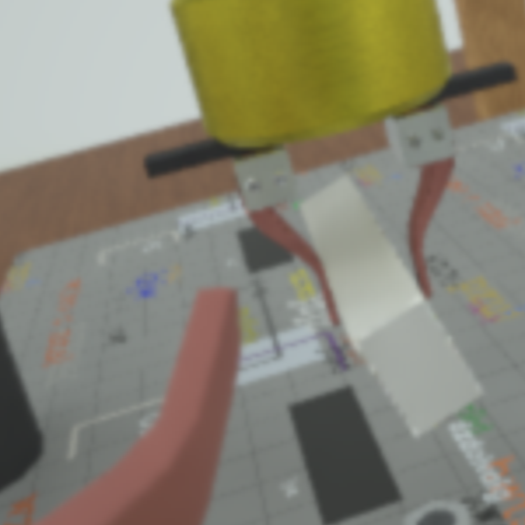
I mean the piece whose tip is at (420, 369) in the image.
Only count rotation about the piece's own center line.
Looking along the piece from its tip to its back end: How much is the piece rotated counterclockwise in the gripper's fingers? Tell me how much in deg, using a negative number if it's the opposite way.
18
